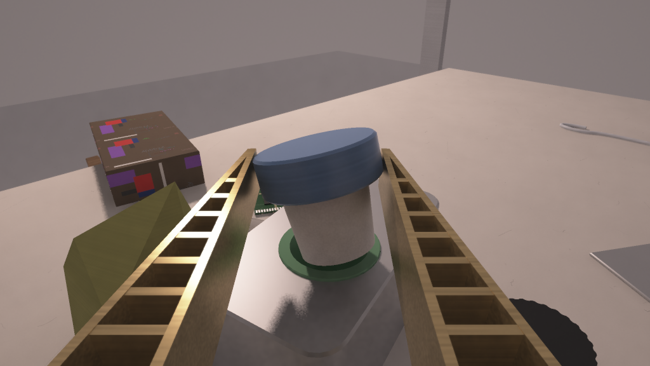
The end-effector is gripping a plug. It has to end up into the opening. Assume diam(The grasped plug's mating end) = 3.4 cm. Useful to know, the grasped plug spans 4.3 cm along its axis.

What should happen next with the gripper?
Tilt the plug's tail end 12 deg right and 12 deg closer to the camera, pivoting on its bottom. Shift the plug 4 mm left and 10 mm farther from the camera. Then push it straight in.
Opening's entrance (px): (329,244)
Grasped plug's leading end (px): (338,246)
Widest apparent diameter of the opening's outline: 80 px
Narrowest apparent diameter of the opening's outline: 49 px
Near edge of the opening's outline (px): (329,270)
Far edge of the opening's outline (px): (329,221)
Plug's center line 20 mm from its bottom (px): (327,200)
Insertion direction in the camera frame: [0.00, 0.88, 0.47]
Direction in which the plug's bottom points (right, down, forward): [0.22, 0.94, 0.27]
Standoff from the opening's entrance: 6 mm
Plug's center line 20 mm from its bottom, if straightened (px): (338,204)
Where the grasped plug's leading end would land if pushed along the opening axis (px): (338,258)
